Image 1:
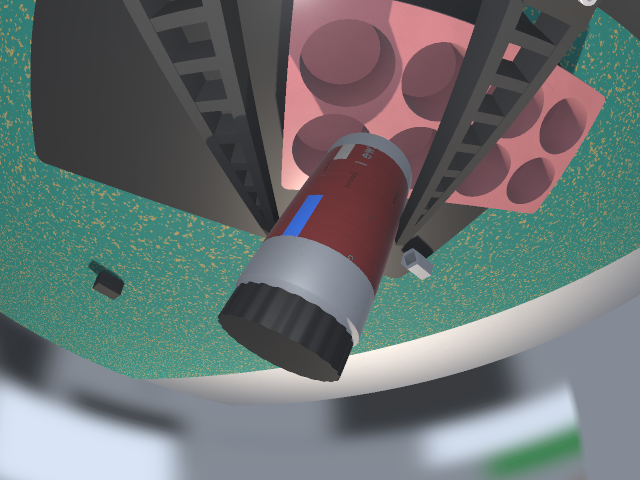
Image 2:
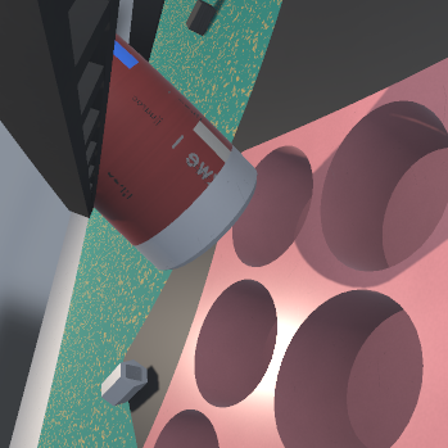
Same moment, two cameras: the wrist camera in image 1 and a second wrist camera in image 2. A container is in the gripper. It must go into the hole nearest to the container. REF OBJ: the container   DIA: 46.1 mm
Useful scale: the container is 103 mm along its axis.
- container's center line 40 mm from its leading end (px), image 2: x=123, y=136
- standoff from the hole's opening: 28.6 mm
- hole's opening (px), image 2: x=268, y=205

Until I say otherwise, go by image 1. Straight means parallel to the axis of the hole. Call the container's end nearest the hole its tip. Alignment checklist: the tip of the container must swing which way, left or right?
left

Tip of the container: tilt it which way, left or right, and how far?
24.3° to the left
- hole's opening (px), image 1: x=333, y=150
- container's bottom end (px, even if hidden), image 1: x=369, y=170
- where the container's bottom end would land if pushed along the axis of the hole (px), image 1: x=361, y=141
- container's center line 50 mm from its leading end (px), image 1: x=335, y=237
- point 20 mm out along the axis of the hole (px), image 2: x=228, y=188
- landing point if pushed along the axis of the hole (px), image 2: x=272, y=244
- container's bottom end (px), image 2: x=208, y=221

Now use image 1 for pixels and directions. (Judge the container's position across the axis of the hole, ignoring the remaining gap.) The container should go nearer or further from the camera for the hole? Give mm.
Further, 2.1 mm.
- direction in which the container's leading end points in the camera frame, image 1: [0.39, -0.71, 0.59]

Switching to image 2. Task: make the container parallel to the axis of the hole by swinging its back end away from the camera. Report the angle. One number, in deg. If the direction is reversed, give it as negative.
-10.3

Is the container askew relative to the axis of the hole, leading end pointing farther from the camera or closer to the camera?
closer

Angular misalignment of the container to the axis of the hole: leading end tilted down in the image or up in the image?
down

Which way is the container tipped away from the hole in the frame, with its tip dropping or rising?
dropping
